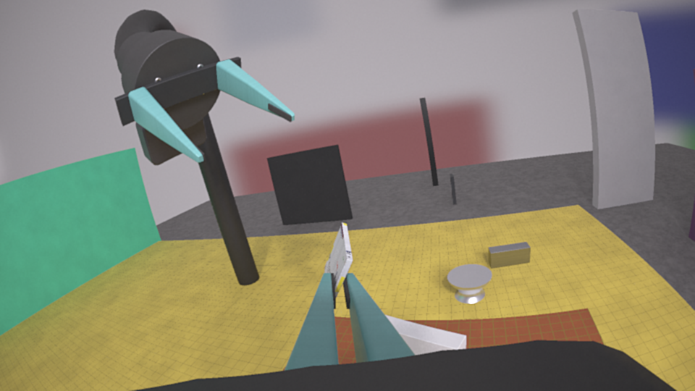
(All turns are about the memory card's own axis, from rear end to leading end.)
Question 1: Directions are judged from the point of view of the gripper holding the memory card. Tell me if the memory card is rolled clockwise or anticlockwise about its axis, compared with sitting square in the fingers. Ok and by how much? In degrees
Clockwise, 18 degrees
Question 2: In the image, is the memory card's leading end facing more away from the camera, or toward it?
Away
